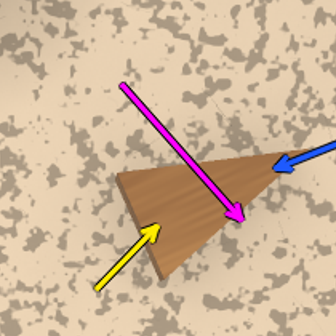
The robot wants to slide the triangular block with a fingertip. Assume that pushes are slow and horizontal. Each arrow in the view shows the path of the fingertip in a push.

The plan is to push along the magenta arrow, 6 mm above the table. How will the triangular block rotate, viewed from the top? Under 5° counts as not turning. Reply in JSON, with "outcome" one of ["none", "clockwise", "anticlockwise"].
{"outcome": "clockwise"}
